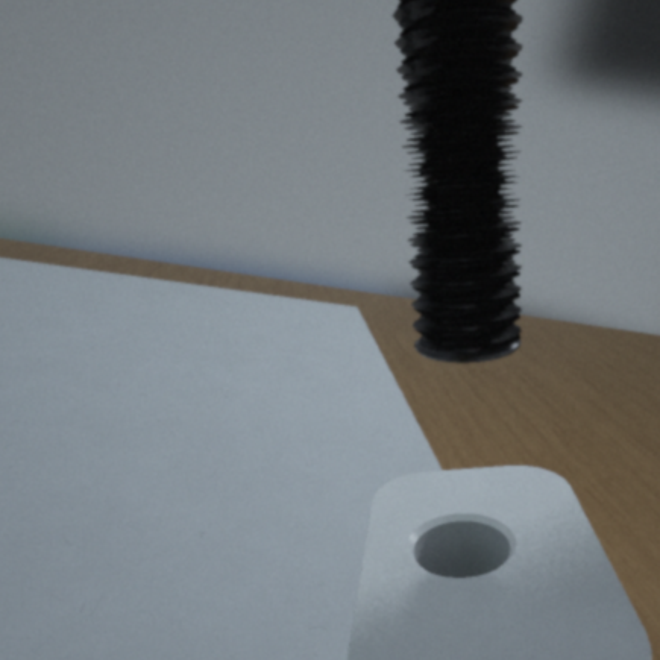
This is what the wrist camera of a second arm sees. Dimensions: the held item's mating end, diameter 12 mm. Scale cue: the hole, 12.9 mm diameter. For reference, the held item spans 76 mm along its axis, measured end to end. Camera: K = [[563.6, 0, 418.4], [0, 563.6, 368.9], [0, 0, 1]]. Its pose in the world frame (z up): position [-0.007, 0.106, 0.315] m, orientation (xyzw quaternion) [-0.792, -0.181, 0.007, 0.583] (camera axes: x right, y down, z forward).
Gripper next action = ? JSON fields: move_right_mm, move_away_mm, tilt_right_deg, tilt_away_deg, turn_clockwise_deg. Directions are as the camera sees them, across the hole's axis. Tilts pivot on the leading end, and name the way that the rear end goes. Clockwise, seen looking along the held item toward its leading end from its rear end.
{"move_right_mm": -2.3, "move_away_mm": 4.9, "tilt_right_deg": -1, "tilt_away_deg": 2, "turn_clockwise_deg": 0}
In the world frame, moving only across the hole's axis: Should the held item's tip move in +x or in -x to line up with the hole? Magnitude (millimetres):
3 mm -x
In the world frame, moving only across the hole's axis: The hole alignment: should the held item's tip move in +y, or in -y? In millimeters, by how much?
4 mm +y
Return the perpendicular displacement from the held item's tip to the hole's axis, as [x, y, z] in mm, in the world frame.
[-3.3, 4.2, -0.8]
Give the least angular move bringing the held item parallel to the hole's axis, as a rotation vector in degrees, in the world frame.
[-1, -2, 0]
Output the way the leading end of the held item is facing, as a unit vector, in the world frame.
[0.25, 0.07, -0.97]
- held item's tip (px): (467, 347)
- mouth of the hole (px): (461, 542)
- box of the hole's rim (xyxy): [413, 516, 510, 573]
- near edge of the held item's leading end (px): (469, 364)
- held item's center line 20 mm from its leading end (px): (461, 153)
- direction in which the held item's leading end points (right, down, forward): [0.06, 0.95, 0.32]
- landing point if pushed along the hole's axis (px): (480, 565)
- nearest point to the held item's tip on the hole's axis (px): (447, 338)
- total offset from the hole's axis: 5 mm
